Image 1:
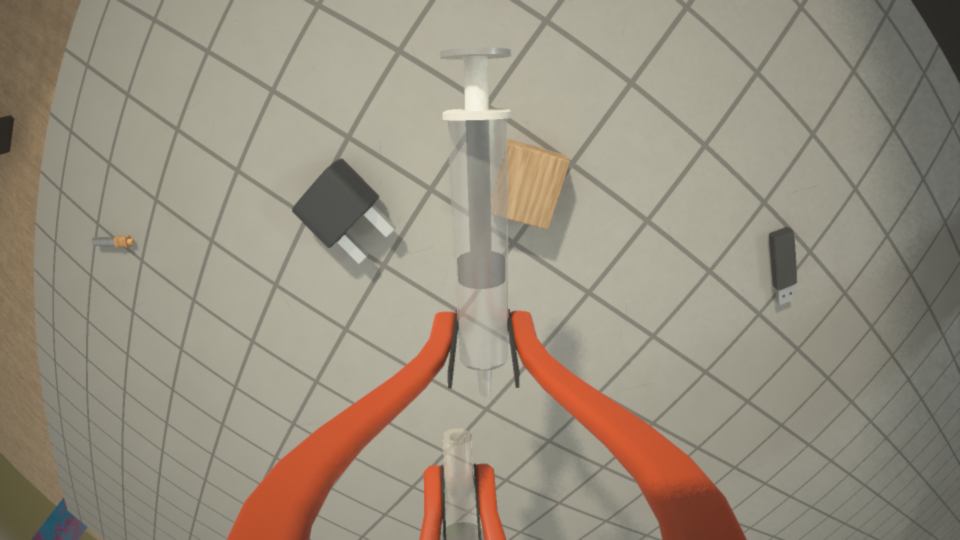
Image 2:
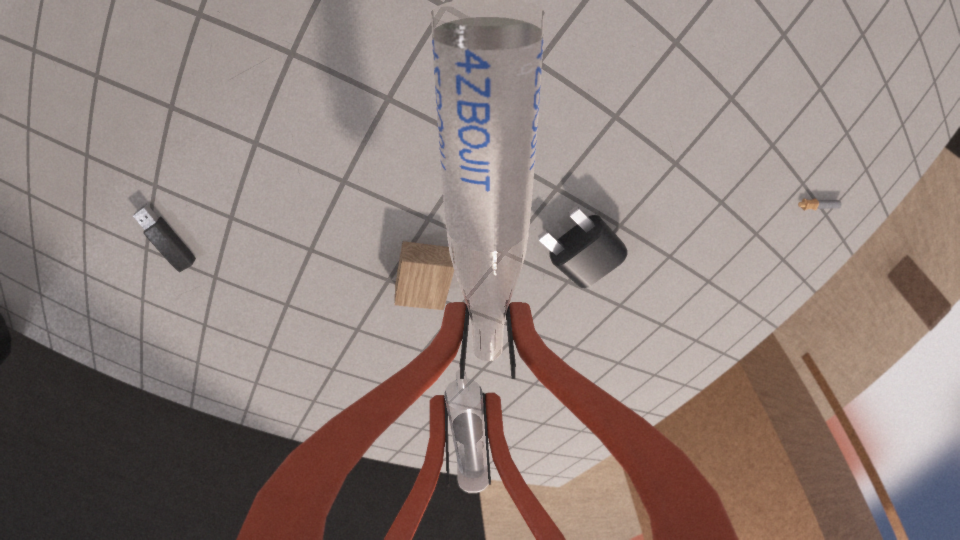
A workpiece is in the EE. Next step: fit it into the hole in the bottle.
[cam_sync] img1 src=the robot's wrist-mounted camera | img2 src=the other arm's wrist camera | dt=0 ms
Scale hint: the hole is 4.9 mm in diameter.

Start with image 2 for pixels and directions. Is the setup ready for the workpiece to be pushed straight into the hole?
No. Tilt the workpiece's tail end 6° to the far side, pivoting on its tip. Move the workpiece 9 mm right and 1 mm to the near side. Then push it straight in.
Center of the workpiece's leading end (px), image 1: (485, 393)
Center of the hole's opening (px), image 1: (457, 436)
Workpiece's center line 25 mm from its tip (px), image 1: (483, 324)
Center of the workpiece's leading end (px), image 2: (460, 373)
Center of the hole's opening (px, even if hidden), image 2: (487, 348)
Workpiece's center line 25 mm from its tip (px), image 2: (465, 408)
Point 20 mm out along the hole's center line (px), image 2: (487, 377)
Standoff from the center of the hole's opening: 17 mm
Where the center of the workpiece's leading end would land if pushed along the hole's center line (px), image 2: (458, 347)
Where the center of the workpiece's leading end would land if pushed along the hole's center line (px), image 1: (485, 435)
